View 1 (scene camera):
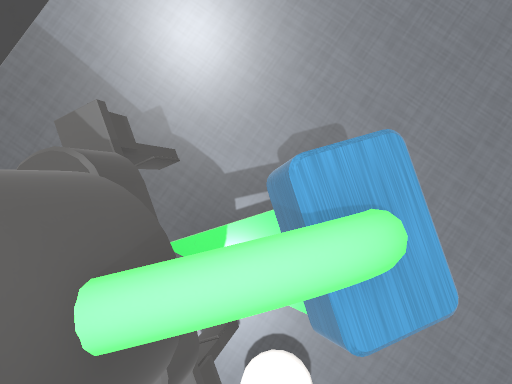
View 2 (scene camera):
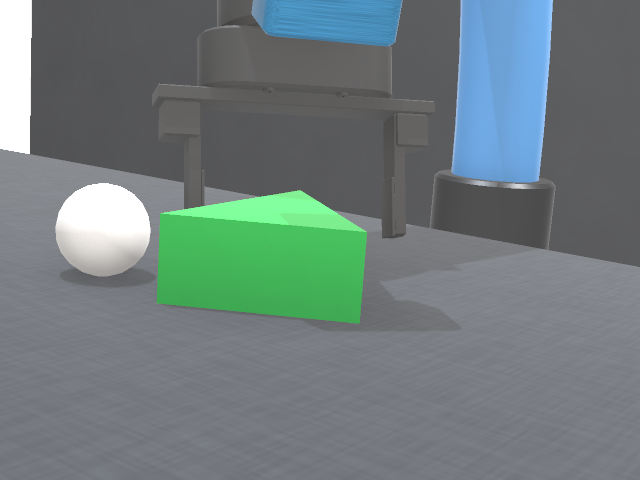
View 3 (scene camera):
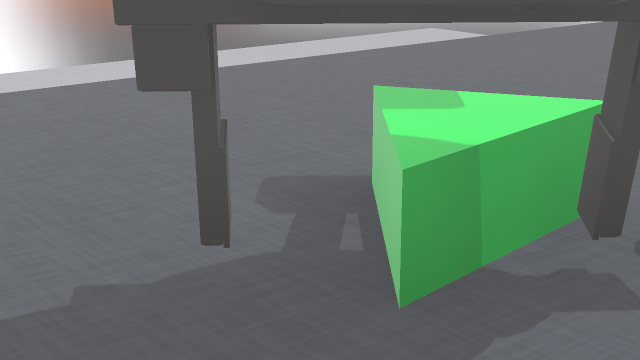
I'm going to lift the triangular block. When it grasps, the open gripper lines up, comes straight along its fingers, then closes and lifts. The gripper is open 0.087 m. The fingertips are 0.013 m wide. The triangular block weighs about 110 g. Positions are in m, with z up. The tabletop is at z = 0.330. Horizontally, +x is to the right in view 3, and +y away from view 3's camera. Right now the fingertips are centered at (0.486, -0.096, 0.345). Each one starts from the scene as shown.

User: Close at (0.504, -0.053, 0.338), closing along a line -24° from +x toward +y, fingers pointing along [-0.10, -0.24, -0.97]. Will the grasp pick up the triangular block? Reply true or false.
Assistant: true

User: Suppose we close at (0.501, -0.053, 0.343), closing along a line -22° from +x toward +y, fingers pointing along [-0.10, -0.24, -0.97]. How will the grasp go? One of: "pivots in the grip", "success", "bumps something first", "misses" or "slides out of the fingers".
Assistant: success

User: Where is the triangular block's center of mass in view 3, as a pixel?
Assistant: (462, 169)
